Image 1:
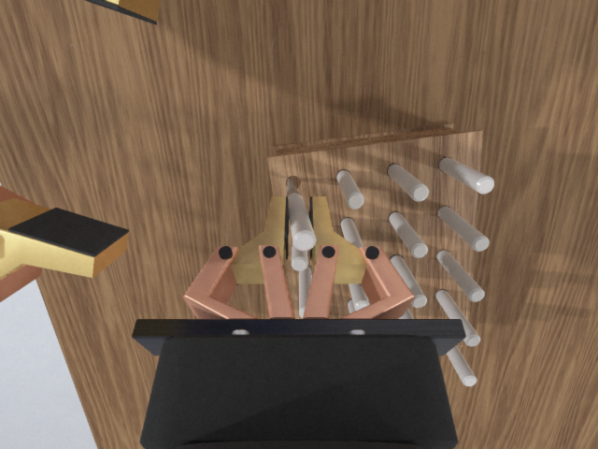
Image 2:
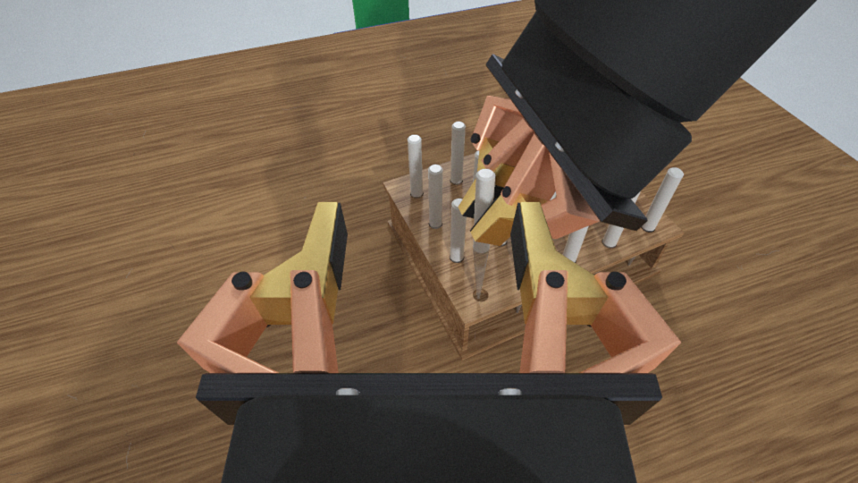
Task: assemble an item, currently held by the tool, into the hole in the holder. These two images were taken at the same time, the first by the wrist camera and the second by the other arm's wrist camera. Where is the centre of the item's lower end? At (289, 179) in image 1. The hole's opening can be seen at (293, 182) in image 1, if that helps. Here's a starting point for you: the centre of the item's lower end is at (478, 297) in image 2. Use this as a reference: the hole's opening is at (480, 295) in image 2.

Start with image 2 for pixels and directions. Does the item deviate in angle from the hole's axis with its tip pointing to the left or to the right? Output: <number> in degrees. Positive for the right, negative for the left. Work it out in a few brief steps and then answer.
Tip at (478, 297)
50 mm back along its center line: (482, 228)
If it were straight, that would be at (485, 235)
The difference has a component of 4.2 px to the left
At about 2.25 px/mm, that's 4.2 / 2.25 = 1.9 mm
Its rear end leans asin(1.9 / 50) = 2° that way, so its tip points to the right
=> 2

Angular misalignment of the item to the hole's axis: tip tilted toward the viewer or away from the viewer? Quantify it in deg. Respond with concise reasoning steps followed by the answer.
Tip at (478, 297)
50 mm back along its center line: (482, 228)
If it were straight, that would be at (485, 235)
The difference has a component of 7.1 px away from the viewer
At about 1.69 px/mm, that's 7.1 / 1.69 = 4.2 mm
Its rear end leans asin(4.2 / 50) = 5° that way, so its tip points toward the viewer
=> Toward, 5°

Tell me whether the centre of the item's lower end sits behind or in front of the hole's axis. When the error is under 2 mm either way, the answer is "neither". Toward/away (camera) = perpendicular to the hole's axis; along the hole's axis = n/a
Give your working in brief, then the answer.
Image 2: tip at (478, 297), hole at (480, 295)
Image 1: tip at (289, 179), hole at (293, 182)
Let g be the gap along the axis, d the offset away from image 2's camera, and s the offset to the right in image 2
s ≈ -1.1 mm
In image 2 it looks -1.5 mm out along the axis: 0.55 g + 0.83 d = -1.5
In image 1 it looks -2.5 mm across the axis (right is positive): 0.92 d - 0.4 s = -2.5
Solving: g = 2.1 mm, d = -3.2 mm
=> In front
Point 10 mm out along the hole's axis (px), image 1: (293, 187)
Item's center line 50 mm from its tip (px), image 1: (296, 210)
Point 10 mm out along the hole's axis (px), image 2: (481, 284)
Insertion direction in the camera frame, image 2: [0.01, 0.64, 0.77]
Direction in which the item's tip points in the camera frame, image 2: [0.04, 0.70, 0.71]
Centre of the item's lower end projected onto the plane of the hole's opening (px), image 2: (477, 299)
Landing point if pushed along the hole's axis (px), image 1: (289, 178)
